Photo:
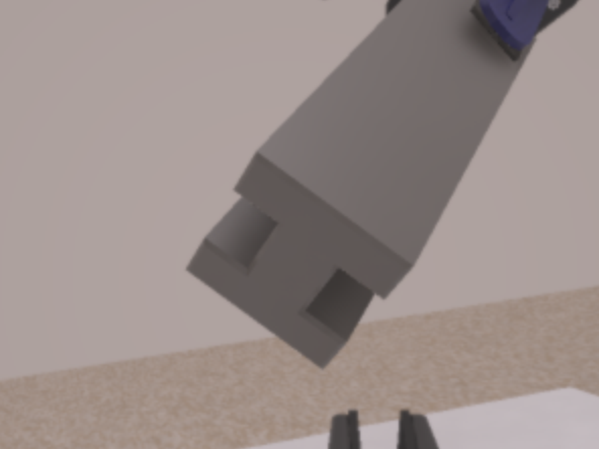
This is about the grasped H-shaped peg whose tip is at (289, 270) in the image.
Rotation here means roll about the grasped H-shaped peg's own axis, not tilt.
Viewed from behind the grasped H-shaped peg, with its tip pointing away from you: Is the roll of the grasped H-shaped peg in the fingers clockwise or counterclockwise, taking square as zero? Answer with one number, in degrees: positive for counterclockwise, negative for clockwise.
-14.1
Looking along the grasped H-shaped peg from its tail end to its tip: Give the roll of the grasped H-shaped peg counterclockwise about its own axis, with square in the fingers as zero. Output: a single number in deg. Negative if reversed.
-14.1
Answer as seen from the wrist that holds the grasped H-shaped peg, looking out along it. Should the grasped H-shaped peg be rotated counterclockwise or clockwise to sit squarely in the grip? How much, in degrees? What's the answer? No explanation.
Counterclockwise, 14.1 degrees
